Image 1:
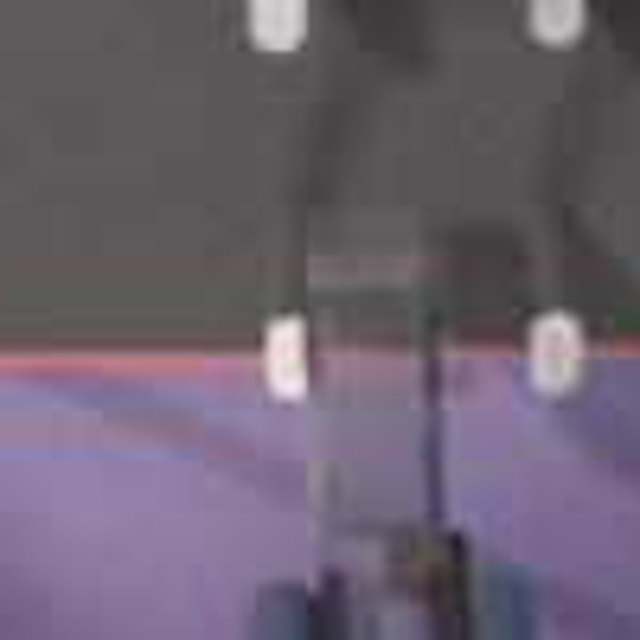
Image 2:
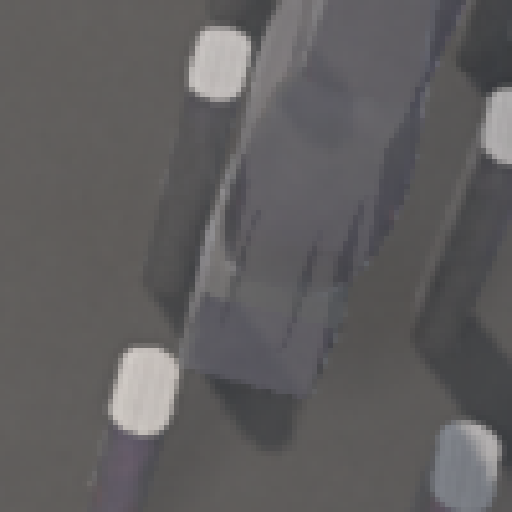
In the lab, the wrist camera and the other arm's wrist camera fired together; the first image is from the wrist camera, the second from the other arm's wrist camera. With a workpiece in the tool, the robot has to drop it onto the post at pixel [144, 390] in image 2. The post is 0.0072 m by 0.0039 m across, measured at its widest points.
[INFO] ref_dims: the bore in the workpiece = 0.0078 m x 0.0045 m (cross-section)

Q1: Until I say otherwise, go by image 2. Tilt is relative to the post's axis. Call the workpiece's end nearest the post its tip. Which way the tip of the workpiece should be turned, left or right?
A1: It should be turned to the right.
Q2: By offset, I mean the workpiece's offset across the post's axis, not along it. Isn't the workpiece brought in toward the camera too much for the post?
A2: No
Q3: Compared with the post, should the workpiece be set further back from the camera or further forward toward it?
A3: Further forward
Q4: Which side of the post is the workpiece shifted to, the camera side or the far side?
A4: The far side, 8.1 mm.
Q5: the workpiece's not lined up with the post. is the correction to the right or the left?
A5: to the left
